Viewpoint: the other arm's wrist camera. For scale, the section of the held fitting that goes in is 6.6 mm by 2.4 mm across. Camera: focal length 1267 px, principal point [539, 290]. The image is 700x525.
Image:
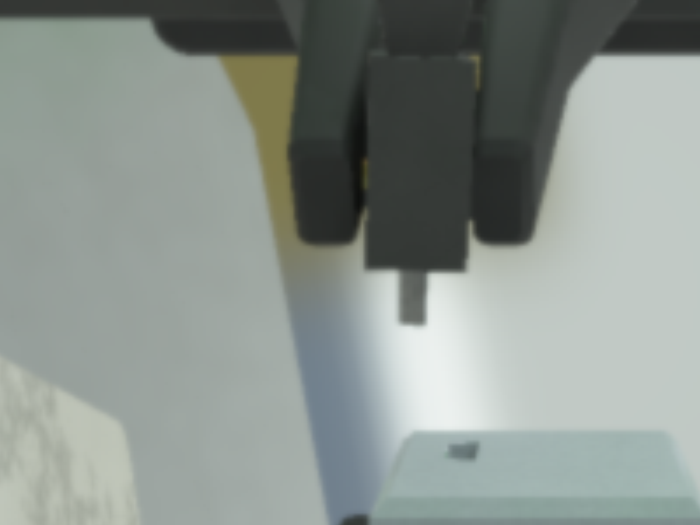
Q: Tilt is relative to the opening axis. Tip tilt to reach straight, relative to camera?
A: 5° toward the camera.
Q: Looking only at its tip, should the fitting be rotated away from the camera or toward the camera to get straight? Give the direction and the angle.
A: Toward the camera, 5°
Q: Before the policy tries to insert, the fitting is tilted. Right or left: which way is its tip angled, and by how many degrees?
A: Left, 3 degrees
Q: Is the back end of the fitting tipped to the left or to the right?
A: right
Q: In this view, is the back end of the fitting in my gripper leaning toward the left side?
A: No
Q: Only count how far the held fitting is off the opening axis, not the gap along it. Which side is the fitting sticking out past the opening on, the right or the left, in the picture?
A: left
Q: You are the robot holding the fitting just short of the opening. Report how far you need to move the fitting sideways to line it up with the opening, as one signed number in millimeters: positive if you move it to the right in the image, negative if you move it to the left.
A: +4 mm
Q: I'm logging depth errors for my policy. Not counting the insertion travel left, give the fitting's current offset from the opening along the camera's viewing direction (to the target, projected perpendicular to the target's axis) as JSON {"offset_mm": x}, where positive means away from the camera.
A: {"offset_mm": -3}
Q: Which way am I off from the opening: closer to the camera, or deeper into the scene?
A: Closer to the camera.
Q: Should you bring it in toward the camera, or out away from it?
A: Out away from it
